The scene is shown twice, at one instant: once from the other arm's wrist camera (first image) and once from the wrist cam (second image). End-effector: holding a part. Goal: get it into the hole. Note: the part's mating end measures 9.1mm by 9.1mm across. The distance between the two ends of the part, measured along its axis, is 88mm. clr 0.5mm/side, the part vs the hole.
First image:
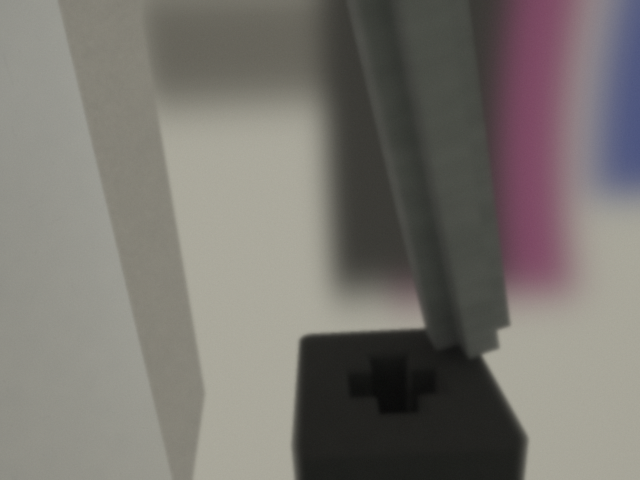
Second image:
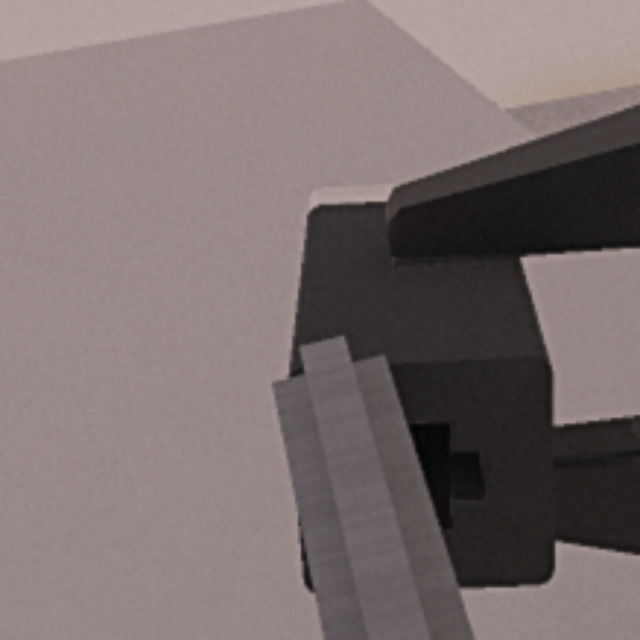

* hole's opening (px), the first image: [394, 380]
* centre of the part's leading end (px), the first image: [467, 331]
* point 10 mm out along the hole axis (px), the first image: [393, 297]
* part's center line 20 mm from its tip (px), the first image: [440, 185]
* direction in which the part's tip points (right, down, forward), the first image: [0.28, 0.84, 0.46]
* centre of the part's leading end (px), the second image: [331, 382]
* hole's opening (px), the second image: [424, 480]
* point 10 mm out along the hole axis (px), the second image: [429, 543]
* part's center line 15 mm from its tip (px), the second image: [364, 509]
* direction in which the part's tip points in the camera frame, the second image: [-0.16, -0.56, 0.81]
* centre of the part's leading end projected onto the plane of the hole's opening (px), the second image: [331, 375]
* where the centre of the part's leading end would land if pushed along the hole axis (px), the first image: [467, 341]

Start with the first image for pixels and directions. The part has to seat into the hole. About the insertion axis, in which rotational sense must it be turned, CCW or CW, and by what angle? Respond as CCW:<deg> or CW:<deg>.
CW:8

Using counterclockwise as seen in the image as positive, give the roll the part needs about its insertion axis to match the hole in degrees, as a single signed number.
-8

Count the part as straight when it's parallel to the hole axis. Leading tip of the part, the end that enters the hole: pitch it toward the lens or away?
Toward the lens

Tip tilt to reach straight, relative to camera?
12° toward the camera.

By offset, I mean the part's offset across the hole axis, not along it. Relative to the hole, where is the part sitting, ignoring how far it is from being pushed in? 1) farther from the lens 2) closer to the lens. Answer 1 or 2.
1

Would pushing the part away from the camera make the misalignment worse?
Yes

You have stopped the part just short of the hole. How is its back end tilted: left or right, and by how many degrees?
Left, 10°

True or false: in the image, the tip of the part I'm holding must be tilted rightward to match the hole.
False
